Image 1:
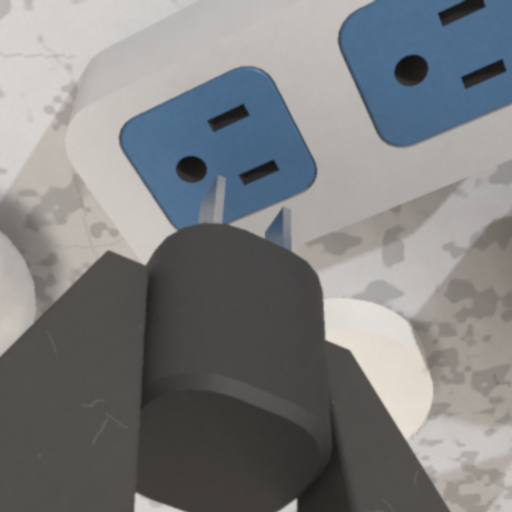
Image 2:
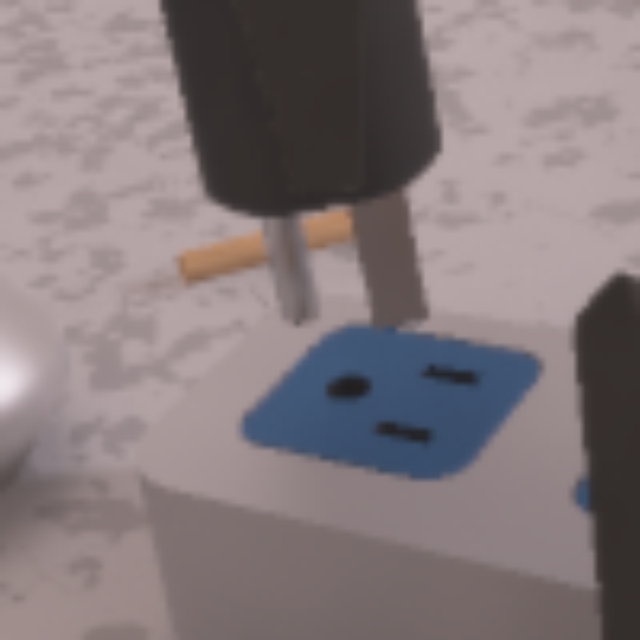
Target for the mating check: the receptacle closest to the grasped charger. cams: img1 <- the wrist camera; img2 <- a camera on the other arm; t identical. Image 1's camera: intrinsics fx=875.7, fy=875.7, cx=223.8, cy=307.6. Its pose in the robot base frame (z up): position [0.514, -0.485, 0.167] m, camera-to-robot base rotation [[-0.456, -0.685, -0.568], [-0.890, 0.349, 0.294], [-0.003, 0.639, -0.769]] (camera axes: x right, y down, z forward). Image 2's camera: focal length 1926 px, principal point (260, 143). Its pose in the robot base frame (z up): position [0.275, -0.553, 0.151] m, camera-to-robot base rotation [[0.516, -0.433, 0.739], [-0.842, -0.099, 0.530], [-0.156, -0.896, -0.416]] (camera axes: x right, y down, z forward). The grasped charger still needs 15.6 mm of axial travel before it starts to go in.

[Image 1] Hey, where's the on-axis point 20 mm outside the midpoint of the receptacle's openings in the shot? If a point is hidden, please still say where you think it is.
(218, 217)
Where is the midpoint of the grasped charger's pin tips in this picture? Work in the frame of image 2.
(351, 306)
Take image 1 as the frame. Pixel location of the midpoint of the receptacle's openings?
(219, 157)
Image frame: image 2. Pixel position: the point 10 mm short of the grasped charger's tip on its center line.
(335, 230)
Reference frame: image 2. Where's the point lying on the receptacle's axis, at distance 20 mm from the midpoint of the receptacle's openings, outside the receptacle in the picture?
(368, 251)
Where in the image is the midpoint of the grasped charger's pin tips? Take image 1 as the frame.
(231, 225)
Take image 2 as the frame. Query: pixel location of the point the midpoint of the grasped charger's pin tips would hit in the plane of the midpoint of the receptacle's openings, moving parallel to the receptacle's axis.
(369, 419)
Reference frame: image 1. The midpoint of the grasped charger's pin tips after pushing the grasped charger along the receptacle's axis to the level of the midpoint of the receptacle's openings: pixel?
(231, 178)
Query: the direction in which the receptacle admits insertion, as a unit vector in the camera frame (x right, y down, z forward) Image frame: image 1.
[0.00, -0.64, 0.77]
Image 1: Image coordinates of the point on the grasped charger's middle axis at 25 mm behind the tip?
(225, 319)
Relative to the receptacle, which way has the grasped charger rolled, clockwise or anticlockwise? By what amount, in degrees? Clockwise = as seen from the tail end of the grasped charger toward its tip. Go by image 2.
35° anticlockwise
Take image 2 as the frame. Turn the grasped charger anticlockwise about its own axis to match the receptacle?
no
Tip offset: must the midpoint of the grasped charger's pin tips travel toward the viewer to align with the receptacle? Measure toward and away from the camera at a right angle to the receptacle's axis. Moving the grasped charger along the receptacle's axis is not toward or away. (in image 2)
no
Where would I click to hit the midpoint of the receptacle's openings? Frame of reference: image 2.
(390, 396)
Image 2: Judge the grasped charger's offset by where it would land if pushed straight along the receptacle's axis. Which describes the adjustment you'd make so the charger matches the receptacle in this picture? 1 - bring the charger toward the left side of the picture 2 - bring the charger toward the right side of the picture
2
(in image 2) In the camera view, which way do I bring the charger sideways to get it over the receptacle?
To the right
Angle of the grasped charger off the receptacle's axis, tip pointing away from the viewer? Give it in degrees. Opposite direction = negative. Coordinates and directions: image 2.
-2
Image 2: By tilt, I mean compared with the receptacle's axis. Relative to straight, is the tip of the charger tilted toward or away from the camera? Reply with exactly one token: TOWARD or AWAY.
TOWARD
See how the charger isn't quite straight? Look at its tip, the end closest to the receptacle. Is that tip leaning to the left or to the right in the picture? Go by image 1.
Right
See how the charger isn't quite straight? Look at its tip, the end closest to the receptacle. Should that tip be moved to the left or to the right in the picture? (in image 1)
Left
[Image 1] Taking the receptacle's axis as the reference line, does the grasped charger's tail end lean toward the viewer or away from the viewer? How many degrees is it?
1° away
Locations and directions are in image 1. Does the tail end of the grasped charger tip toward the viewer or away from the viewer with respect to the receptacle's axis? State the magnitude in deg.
1° away
